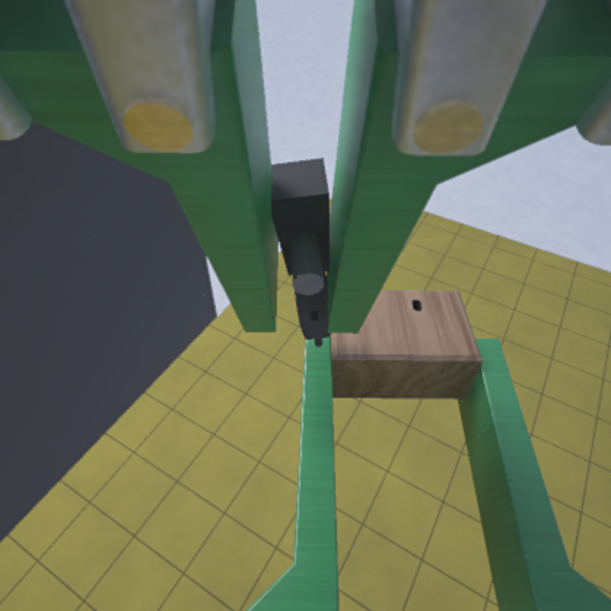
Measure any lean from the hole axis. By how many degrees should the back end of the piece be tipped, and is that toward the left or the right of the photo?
6°, toward the right.
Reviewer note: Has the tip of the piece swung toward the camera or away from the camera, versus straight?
The tip has swung 3° away from the camera.
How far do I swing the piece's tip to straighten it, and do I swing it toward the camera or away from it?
3°, toward the camera
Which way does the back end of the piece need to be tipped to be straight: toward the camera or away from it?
The back end needs to be tipped away from the camera.
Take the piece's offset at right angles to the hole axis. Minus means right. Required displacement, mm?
-20.7 mm
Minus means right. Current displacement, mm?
20.7 mm
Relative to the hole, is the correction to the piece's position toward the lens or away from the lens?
Away from the lens
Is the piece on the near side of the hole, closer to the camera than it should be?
Yes
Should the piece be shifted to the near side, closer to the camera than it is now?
No
